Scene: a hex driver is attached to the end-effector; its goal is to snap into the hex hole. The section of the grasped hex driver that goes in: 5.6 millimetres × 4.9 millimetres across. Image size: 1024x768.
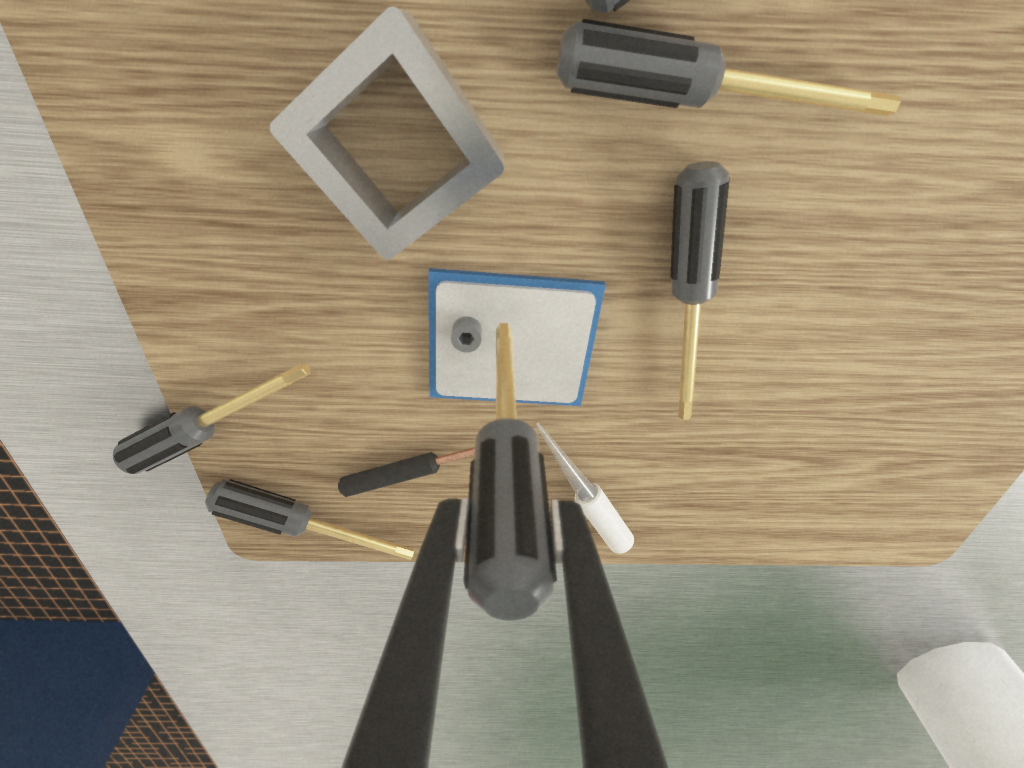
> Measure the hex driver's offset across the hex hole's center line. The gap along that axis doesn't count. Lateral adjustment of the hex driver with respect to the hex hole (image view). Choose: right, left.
Left
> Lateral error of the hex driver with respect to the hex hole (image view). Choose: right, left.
Right
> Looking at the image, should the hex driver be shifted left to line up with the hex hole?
Yes
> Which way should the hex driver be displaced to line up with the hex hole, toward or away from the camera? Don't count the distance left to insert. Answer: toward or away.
away
